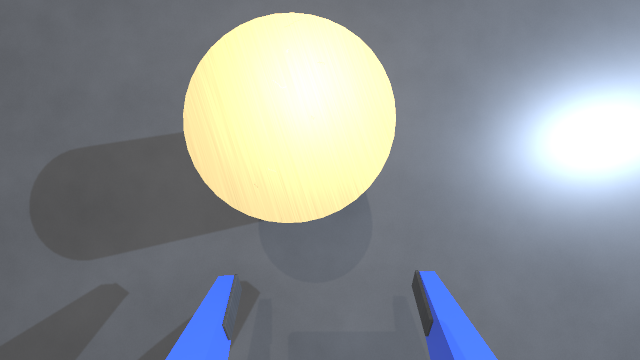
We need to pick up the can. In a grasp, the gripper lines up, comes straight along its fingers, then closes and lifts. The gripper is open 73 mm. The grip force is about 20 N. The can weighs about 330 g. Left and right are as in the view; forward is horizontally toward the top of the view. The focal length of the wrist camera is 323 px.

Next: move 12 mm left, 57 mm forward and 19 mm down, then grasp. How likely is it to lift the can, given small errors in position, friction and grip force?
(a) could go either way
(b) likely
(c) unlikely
b

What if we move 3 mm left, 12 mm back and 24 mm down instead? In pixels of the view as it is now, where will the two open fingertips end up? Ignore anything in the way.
(247, 293) and (394, 289)

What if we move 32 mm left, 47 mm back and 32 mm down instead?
(192, 358) and (334, 356)
